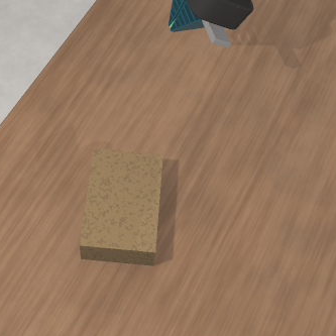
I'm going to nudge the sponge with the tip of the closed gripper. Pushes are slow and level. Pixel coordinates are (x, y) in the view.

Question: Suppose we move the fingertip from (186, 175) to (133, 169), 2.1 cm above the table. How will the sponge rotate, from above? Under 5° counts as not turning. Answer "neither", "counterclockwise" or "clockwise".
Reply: counterclockwise
